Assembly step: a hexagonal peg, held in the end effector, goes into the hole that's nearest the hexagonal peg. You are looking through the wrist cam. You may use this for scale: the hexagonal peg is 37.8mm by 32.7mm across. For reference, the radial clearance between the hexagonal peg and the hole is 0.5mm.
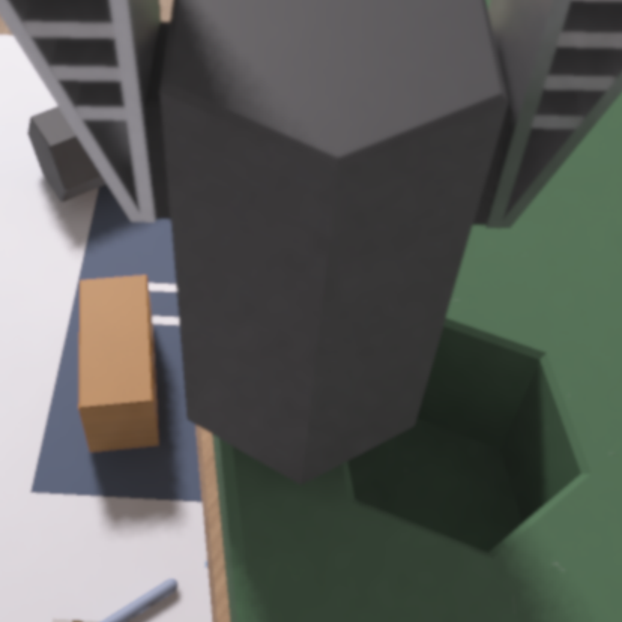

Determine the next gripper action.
Roll the hexagonal peg 8° counterclockwise, as seen from its tail end. Move the hexagonal peg 24.0 mm right. Then guide it straight in.
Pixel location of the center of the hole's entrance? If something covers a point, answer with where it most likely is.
(453, 422)
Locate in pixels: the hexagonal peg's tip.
(300, 368)
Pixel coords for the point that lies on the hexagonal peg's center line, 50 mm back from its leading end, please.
(322, 132)
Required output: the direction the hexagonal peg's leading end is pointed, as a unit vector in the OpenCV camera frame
[-0.03, 0.66, 0.75]
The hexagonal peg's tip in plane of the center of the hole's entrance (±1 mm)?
No
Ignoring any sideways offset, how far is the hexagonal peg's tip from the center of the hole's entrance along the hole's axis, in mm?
4.1 mm
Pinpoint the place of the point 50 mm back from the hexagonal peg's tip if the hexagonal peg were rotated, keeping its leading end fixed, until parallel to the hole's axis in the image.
(322, 132)
